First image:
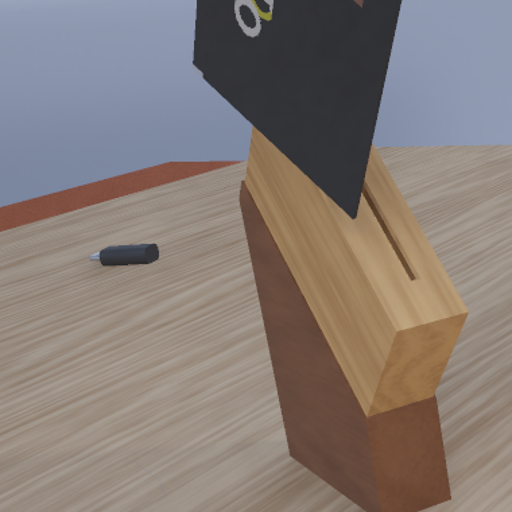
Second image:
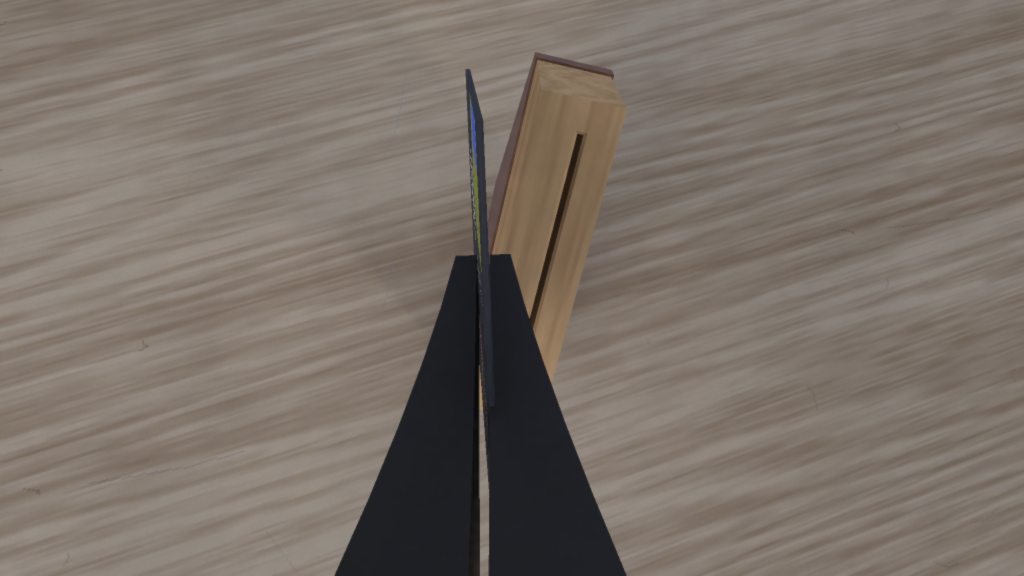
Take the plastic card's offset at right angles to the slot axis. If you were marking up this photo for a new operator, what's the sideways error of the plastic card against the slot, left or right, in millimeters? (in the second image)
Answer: Left, 15.4 mm

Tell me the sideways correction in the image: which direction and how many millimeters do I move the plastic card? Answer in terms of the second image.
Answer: Right, 15.4 mm

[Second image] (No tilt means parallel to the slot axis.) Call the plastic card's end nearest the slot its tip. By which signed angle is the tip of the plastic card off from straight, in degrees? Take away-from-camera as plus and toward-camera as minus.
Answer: +6.1°

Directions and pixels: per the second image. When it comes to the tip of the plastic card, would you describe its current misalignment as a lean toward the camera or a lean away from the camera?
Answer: Away

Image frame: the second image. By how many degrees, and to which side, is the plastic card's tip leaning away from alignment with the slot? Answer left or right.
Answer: 3.5 degrees, left

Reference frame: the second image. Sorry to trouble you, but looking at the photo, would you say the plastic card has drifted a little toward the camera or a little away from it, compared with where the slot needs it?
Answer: toward

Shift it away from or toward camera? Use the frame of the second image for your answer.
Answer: Away

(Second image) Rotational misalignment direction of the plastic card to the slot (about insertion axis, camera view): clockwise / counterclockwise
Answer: counterclockwise
